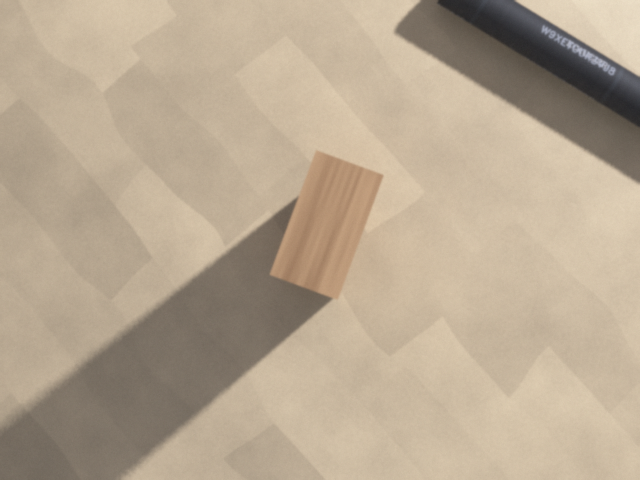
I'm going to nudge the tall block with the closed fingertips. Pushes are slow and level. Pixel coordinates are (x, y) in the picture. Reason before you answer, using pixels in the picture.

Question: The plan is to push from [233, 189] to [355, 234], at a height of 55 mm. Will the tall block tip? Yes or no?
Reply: Center of mass: [326, 233]
The push is 55 mm up, and the edge of the base is 11 mm past the center of mass.
Tipping takes table friction over about 0.2, and most tables have more.
Answer: Yes
